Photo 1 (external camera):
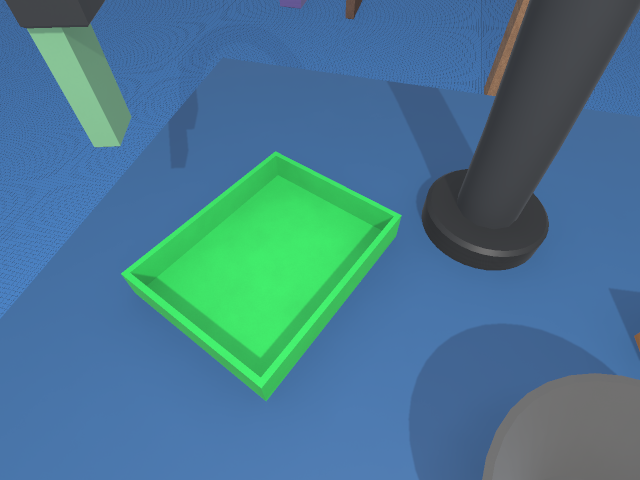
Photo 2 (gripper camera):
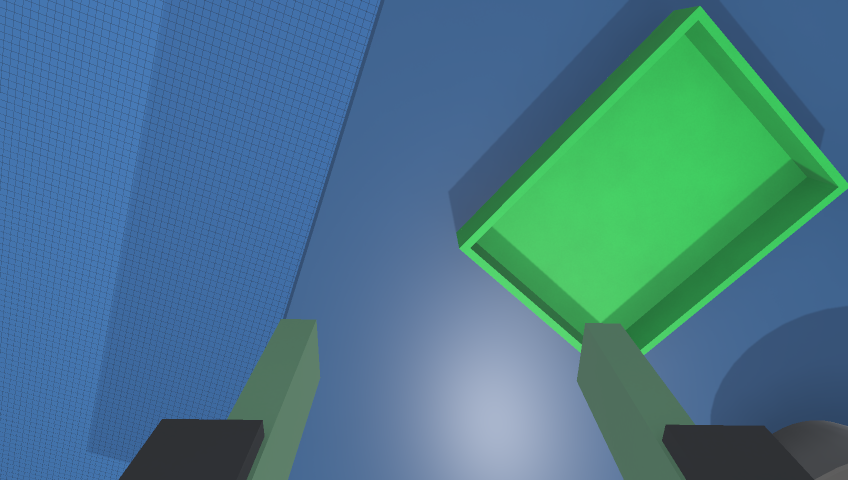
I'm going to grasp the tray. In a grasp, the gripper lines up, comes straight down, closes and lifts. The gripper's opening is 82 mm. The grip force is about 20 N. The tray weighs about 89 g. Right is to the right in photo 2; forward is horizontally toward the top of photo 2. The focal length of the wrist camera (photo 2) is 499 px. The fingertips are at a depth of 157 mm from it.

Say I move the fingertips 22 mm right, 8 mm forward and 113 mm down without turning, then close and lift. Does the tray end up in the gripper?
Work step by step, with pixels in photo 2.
Open fingertips: [402, 215] and [559, 218]
Their height above the table: 13 mm
Way in: clear.
The fingers overlap it by 11 mm from their tips.
Width at the pads: 23 mm
Once gripped, the pads press on it head-on.
Weight: about 89 g
Center of mass: [636, 208], 80 mm horizontally from the middle of where it's gripped
The pads can hold that.
Answer: Yes.
